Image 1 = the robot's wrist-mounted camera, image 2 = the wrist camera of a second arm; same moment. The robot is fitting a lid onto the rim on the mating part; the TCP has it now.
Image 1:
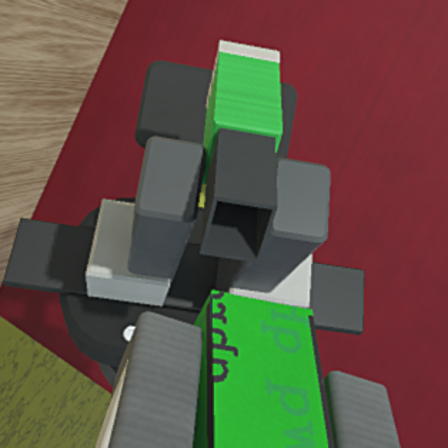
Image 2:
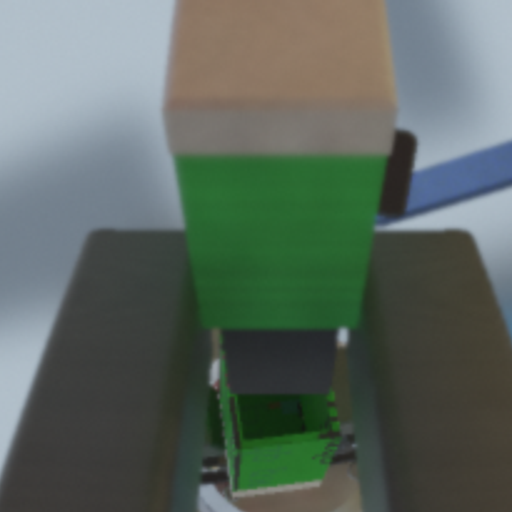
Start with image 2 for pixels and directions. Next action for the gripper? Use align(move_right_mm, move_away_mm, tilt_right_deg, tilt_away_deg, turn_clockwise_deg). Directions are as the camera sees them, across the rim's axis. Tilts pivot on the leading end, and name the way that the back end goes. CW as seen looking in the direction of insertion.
align(0.1, -4.1, 4, 0, -9)
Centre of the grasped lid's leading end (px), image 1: (239, 337)
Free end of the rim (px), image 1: (237, 230)
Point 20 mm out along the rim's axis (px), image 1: (235, 313)
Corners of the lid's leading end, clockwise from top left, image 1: (212, 288), (312, 308), (263, 380), (171, 365)
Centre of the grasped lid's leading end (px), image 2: (279, 383)
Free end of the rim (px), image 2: (279, 334)
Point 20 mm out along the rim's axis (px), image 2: (279, 389)
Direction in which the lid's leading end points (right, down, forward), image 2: [0.07, -0.60, -0.80]
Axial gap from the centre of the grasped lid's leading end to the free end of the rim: 28 mm
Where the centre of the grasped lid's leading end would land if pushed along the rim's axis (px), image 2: (278, 306)
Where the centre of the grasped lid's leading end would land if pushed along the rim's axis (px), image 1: (242, 216)
